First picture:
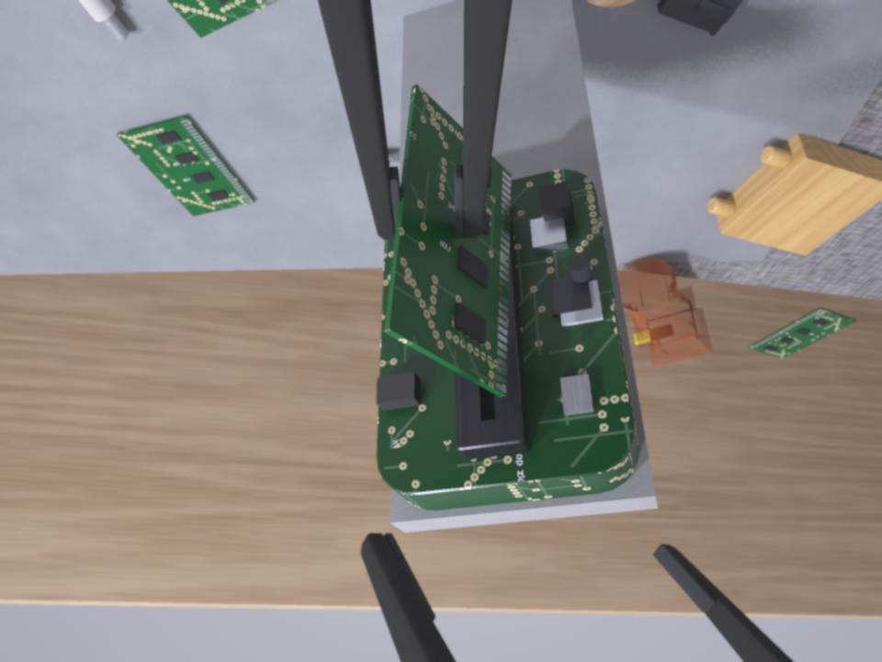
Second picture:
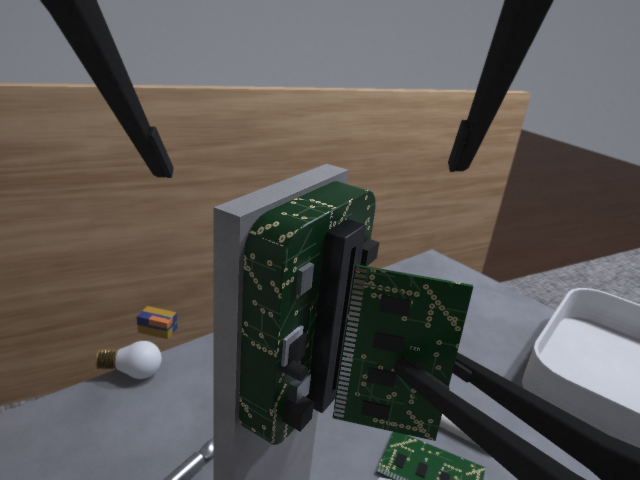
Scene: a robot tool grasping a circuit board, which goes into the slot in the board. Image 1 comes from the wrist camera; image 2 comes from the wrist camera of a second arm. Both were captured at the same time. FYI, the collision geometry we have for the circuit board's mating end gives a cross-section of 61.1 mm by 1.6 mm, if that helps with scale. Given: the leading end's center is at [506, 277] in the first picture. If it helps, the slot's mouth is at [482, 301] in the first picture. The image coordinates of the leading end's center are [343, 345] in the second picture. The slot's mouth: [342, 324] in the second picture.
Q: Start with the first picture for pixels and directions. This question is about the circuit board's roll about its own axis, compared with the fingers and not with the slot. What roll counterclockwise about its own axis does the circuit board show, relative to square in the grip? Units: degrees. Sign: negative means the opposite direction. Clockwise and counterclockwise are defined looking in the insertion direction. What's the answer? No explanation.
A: -5

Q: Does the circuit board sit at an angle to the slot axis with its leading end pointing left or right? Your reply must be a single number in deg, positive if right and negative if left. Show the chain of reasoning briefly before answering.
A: Leading end at [506, 277]
30 mm back along its center line: [425, 214]
If it were straight, that would be at [472, 197]
The difference has a component of 49.5 px left
At about 4.87 px/mm, that's 49.5 / 4.87 = 10.2 mm
Its tail end leans asin(10.2 / 30) = 20° that way, so its leading end points right
=> 20

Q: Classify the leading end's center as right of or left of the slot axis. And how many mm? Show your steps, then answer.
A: Leading end at [506, 277], slot at [482, 301]
Gap along the axis ≈ 4.6 mm
Pushed straight in, it lands at [511, 287]
Its miss has a component of 31.9 px right
Scale that way ≈ 4.1 px/mm
Offset = 31.9 / 4.1 = 7.8 mm
=> 7.8 mm right

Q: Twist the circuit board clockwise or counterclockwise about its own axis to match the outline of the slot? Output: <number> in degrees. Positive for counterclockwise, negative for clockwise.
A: 5

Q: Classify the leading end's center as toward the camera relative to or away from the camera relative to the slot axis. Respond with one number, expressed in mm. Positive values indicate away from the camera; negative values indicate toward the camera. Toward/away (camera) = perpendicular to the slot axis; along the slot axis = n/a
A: 0.1
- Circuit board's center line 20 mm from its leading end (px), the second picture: [400, 357]
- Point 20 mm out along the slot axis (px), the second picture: [393, 347]
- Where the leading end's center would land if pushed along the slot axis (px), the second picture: [331, 340]
